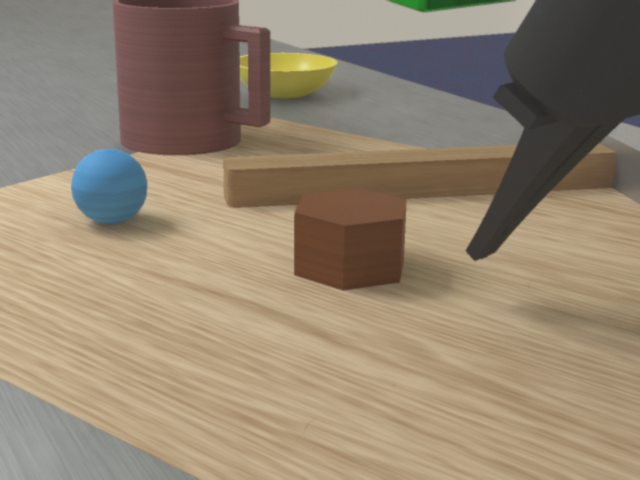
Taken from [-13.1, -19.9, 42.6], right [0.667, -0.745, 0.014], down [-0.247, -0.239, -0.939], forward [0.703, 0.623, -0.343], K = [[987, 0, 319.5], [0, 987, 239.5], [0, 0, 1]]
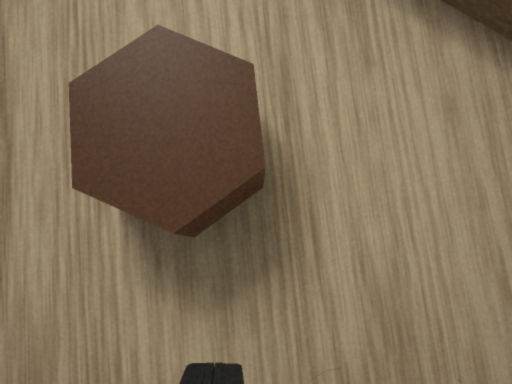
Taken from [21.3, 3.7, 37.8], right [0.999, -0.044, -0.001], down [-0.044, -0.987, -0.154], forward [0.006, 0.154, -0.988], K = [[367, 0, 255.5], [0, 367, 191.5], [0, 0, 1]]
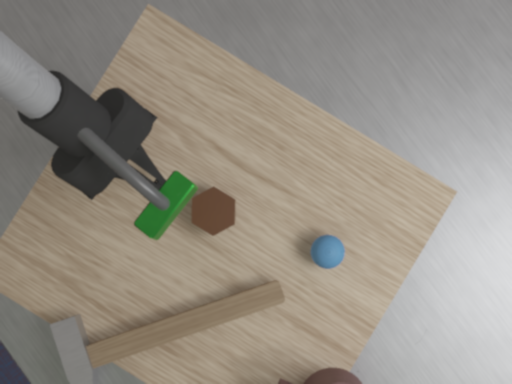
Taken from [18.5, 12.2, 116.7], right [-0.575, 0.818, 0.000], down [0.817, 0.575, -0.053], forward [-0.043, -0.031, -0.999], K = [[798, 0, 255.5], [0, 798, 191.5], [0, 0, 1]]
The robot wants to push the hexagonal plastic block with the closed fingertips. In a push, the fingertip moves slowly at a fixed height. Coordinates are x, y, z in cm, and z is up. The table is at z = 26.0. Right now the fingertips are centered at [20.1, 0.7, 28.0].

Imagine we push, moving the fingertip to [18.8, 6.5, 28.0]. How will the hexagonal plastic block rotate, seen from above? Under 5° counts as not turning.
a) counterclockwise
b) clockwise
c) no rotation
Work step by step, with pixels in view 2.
The push goes from [215, 370] to [159, 147].
In view 2, it goes mostly up.
The center of mass is at [177, 141]. Projected to the push's height, it's at [173, 135].
The push's line passes left of the center of mass.
Pushing up, left of the center of mass, turns it clockwise.
Answer: b
